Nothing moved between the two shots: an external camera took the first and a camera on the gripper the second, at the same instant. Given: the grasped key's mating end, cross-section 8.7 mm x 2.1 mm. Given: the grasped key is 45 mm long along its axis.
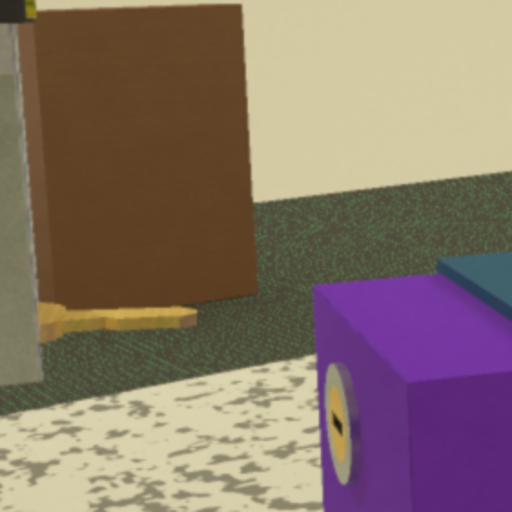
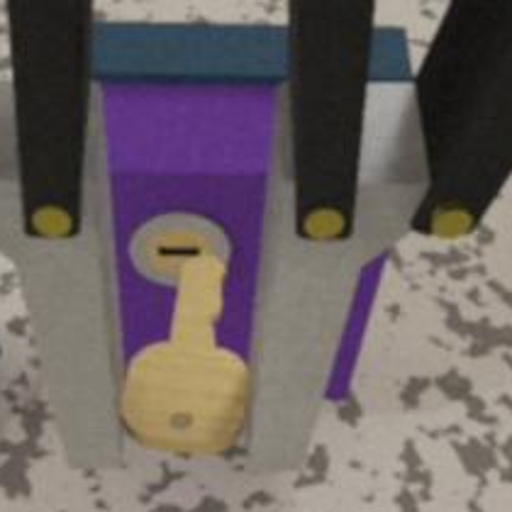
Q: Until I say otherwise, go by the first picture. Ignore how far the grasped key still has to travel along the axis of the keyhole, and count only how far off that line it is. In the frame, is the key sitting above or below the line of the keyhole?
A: Above
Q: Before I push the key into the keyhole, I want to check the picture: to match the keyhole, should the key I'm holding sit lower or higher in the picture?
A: lower
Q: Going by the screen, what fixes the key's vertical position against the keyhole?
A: Bring it lower
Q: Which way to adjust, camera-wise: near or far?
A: Far.
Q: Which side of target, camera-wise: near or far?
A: Near.
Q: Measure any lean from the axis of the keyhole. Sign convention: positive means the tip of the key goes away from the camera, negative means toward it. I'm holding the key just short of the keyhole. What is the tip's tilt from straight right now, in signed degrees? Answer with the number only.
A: -6
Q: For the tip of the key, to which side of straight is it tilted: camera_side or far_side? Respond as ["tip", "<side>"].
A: ["tip", "camera_side"]
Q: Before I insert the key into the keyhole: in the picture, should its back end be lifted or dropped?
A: Dropped
